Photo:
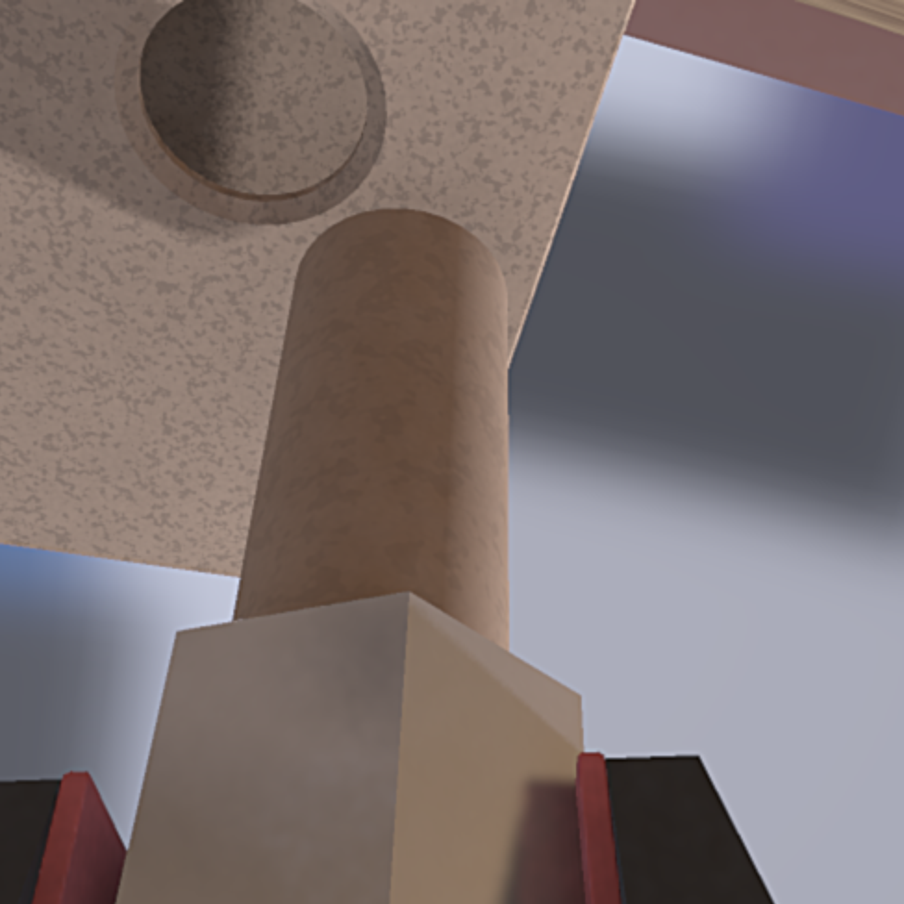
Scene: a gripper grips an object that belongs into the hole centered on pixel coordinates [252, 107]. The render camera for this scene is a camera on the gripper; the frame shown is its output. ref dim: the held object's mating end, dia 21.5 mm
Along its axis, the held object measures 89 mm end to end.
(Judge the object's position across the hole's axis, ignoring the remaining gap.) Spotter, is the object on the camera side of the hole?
No
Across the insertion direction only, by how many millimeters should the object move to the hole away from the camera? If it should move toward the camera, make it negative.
-13.2 mm
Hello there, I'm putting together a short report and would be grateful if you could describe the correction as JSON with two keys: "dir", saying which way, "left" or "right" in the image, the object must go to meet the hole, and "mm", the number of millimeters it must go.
{"dir": "left", "mm": 16.4}
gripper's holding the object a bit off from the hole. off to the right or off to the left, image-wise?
to the right
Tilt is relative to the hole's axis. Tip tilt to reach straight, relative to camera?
2° away from the camera.
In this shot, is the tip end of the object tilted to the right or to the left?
It's tilted to the right.
